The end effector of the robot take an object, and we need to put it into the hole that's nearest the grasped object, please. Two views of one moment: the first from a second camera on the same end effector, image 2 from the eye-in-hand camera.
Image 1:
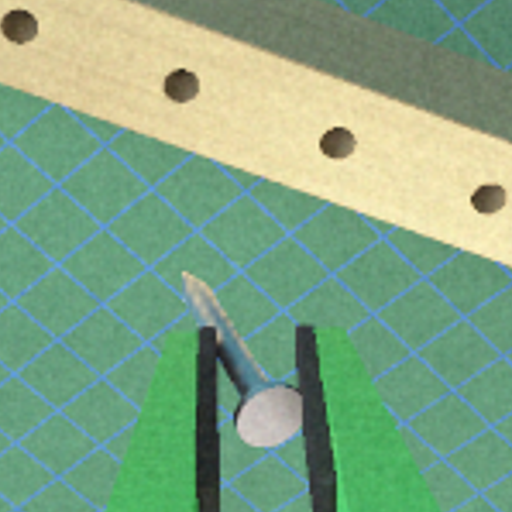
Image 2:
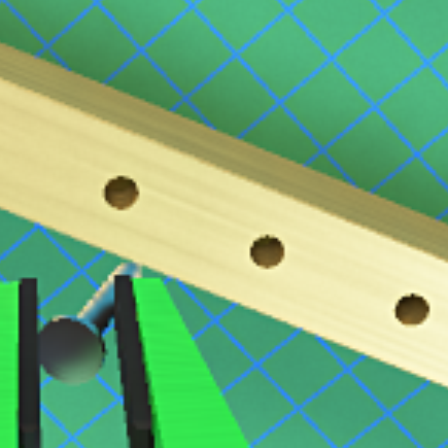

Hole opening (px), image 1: (181, 86)
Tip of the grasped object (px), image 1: (183, 272)
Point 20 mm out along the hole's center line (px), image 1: (180, 158)
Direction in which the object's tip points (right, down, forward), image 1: [-0.29, -0.44, 0.85]
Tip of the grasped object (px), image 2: (137, 263)
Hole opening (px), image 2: (121, 193)
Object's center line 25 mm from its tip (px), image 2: (73, 345)
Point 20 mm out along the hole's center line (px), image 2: (129, 238)
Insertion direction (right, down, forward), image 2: [0.05, -0.23, 0.97]
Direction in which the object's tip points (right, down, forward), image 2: [0.36, -0.22, 0.91]
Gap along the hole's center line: 39 mm
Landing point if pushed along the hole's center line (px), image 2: (118, 169)
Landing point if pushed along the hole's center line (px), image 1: (184, 109)
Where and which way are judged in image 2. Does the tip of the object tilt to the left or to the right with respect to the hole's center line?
Right
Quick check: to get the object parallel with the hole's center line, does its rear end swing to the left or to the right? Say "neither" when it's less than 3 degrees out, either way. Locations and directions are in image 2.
Right
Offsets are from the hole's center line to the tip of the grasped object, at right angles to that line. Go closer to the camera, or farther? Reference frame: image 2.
Farther.
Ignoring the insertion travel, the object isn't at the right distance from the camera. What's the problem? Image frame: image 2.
It's too close to the camera.
